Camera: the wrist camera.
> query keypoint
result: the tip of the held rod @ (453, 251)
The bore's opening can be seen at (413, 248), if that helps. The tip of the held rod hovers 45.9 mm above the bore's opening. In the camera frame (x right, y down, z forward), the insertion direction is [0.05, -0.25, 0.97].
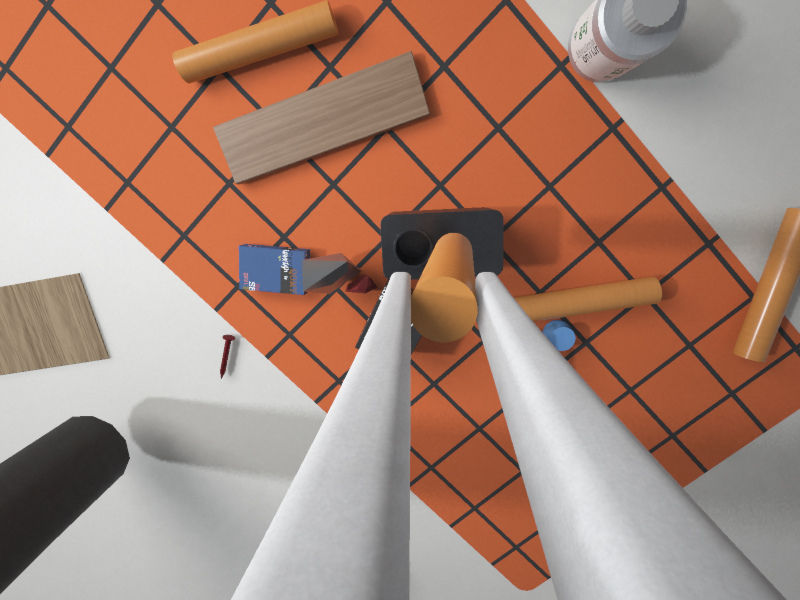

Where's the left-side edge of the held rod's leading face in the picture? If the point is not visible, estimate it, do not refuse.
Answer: (434, 251)
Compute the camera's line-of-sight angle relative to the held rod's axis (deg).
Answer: 9.0 degrees
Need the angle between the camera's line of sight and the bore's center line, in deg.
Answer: 7.4 degrees
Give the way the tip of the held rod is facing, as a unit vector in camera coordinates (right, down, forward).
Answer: [0.15, -0.26, 0.95]
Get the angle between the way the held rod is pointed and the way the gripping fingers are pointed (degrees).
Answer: 11.6 degrees
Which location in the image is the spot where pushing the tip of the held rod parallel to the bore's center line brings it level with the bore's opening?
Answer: (448, 241)
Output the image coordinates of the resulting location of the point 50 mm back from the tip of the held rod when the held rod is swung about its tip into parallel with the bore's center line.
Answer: (461, 267)
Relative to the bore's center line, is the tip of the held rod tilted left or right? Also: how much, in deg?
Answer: right, 5.5 degrees
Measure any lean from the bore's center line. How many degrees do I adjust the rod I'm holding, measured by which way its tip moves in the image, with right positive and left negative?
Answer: -5.5°
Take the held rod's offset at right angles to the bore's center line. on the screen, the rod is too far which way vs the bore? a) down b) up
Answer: b
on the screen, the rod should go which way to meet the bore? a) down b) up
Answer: a
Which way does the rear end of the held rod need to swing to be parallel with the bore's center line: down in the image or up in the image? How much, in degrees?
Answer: up, 1.3 degrees
